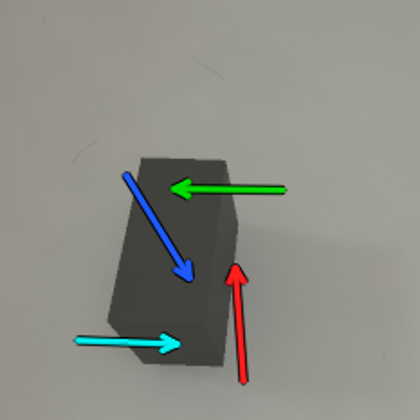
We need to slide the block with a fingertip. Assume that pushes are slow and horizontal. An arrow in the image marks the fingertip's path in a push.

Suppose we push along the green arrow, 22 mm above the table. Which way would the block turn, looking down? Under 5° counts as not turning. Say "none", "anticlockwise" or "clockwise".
anticlockwise
